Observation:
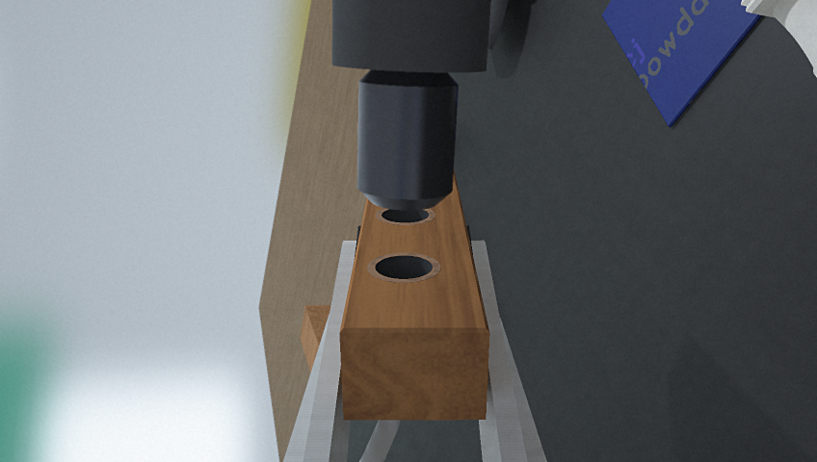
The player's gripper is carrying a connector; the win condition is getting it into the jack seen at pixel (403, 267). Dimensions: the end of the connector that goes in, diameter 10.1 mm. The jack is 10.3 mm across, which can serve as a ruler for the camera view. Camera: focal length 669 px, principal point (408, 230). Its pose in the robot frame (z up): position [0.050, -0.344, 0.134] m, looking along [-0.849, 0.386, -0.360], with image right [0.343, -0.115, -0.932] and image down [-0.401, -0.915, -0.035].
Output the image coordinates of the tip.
(404, 201)

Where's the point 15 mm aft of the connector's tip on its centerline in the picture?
(409, 57)

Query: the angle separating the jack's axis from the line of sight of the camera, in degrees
66 deg

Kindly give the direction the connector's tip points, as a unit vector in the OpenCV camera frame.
[-0.04, 0.96, 0.28]

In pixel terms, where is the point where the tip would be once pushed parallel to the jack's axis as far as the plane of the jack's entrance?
(405, 407)

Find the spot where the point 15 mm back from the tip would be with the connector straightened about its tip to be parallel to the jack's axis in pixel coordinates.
(403, 57)

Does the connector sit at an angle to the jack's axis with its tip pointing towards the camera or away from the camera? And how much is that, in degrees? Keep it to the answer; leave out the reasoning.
Towards, 4 deg

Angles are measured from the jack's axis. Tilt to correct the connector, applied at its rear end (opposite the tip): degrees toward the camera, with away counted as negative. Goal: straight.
4°

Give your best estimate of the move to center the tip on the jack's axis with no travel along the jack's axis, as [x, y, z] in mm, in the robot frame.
[-27.1, 28.6, -13.0]

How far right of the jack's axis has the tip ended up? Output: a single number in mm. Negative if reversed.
0

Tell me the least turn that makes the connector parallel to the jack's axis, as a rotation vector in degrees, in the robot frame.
[3, -2, -3]

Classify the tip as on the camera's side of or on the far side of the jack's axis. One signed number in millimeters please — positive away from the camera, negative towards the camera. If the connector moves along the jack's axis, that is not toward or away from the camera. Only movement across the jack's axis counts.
-41

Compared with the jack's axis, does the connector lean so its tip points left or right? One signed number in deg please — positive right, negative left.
-2

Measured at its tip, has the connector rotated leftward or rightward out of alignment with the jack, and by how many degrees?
Leftward, 2°
